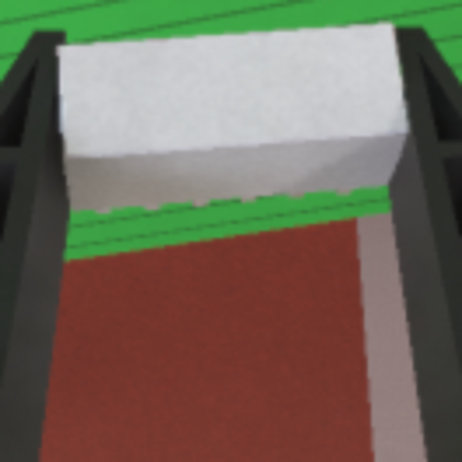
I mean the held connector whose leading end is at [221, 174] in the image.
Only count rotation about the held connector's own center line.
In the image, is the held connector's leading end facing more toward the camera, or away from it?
away
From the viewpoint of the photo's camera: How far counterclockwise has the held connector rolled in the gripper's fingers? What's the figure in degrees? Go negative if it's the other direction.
+5.2
